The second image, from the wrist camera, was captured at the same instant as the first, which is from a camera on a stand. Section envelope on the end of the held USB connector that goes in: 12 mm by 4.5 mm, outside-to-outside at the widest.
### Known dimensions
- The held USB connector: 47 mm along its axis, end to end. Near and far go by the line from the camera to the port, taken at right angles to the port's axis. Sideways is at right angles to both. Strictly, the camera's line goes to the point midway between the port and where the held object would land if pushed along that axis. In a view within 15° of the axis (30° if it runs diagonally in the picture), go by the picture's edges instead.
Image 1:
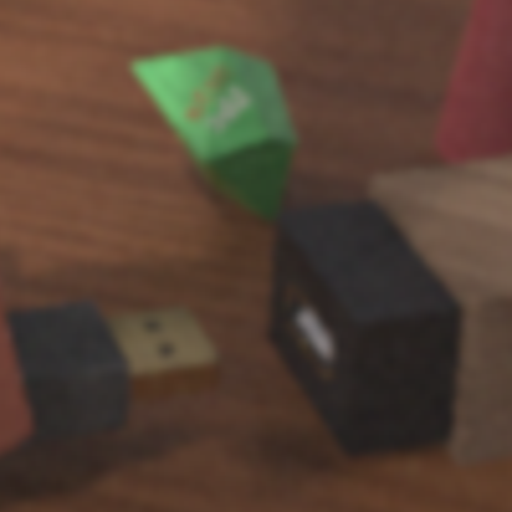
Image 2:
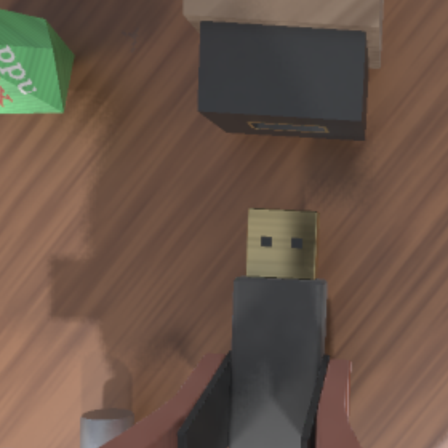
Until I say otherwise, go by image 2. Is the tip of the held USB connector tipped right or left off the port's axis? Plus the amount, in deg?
0°

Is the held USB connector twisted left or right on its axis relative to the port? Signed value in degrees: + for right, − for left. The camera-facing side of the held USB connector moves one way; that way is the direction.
0
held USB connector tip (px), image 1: (202, 347)
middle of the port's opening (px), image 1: (309, 331)
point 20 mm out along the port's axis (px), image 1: (159, 355)
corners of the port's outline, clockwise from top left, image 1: (291, 287), (331, 342), (328, 378), (289, 322)
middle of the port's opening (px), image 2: (288, 127)
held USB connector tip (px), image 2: (284, 210)
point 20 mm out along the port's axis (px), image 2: (283, 242)
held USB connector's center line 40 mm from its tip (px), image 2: (276, 434)
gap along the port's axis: 14 mm
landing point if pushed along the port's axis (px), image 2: (288, 127)
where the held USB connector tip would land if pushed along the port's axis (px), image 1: (310, 330)
